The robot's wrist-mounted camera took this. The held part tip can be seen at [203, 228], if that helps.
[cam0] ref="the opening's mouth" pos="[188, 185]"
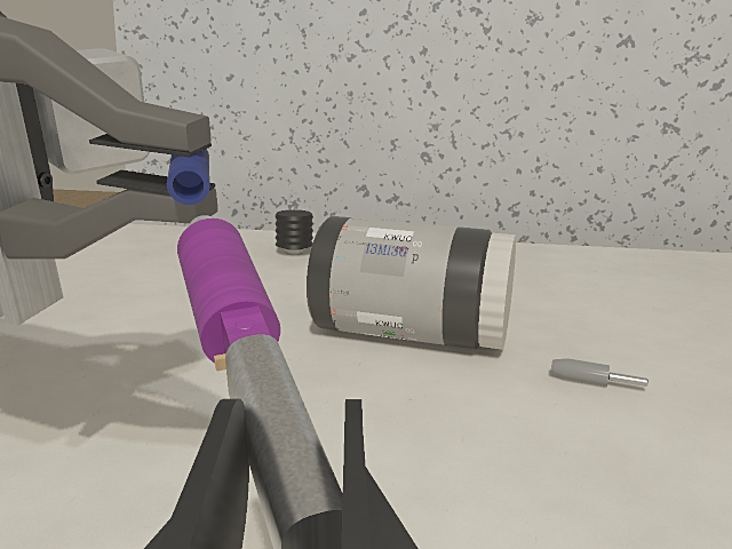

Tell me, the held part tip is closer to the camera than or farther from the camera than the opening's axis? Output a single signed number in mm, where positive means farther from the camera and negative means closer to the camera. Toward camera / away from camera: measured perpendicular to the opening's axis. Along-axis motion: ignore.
1.3
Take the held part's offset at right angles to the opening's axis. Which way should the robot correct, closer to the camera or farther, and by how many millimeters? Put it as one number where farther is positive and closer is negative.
-1.3 mm
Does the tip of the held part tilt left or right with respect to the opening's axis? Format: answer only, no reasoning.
Left
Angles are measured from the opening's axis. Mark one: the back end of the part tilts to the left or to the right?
right
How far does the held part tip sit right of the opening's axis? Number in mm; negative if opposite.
3.7
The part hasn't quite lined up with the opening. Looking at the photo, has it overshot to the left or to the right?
It has overshot to the right.
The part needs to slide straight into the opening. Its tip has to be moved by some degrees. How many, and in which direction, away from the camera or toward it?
2 degrees, away from the camera.
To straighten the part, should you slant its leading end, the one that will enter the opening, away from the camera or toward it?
away
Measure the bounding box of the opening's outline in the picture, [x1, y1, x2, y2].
[172, 170, 203, 199]
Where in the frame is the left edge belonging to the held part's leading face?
[188, 228]
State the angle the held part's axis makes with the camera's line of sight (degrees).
27
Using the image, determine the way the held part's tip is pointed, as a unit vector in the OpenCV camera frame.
[-0.35, -0.48, 0.80]
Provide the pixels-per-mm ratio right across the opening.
4.4
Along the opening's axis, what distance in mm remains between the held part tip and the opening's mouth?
22.6 mm
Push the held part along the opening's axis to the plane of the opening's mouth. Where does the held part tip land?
[204, 191]
